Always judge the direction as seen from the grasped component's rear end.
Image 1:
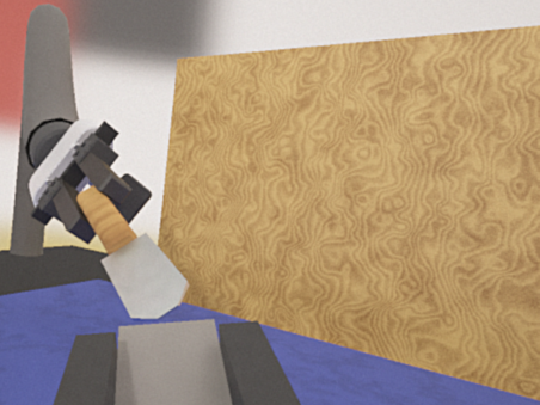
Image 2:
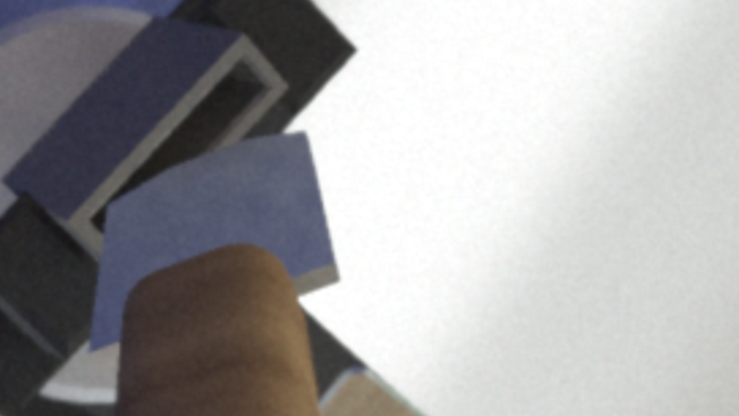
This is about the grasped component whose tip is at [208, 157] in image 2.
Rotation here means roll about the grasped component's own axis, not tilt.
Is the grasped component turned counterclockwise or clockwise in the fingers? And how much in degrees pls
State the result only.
Counterclockwise, 22°
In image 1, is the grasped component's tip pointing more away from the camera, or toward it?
Toward
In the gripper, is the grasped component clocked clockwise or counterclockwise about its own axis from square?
Counterclockwise
